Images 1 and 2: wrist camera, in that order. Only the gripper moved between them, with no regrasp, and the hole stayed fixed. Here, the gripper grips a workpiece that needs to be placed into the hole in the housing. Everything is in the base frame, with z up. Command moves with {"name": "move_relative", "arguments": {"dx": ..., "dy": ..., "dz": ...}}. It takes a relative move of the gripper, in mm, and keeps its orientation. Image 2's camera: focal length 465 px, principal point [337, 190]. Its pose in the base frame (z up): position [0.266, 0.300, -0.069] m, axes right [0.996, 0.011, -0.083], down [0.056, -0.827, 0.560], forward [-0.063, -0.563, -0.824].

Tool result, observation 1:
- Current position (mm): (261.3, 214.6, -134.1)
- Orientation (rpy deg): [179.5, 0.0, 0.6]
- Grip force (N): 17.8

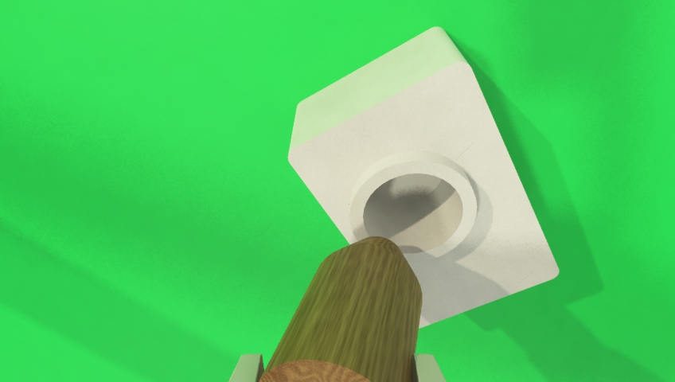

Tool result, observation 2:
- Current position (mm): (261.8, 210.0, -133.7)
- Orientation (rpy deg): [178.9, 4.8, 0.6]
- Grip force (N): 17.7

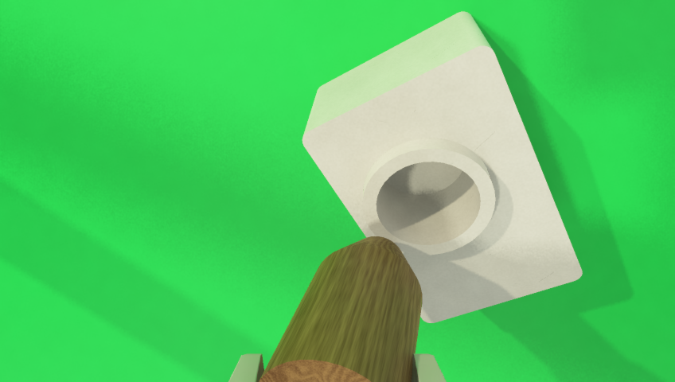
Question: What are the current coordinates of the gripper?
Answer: (261.8, 210.0, -133.7)
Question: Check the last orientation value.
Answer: [178.9, 4.8, 0.6]
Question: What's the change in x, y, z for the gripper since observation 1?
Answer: (0.5, -4.6, 0.4)
